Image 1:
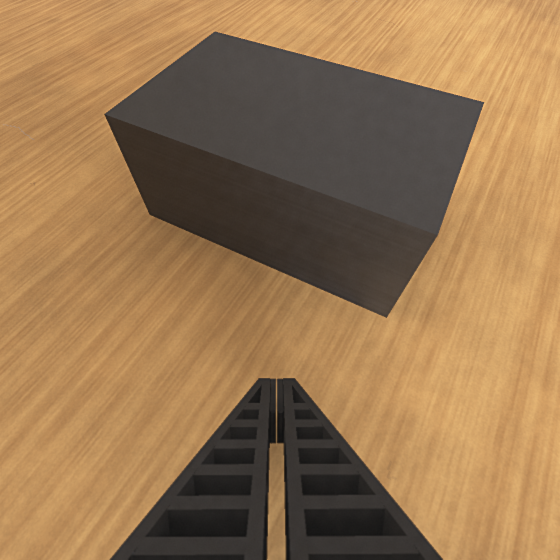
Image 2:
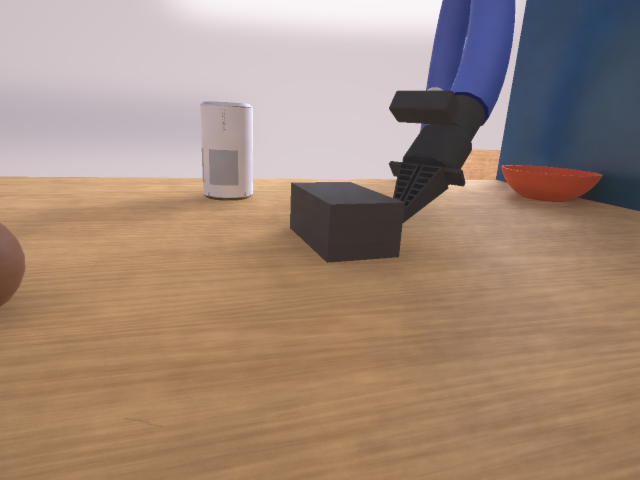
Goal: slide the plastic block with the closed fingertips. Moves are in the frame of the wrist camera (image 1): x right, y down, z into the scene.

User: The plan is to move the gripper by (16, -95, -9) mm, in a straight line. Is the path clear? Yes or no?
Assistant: No
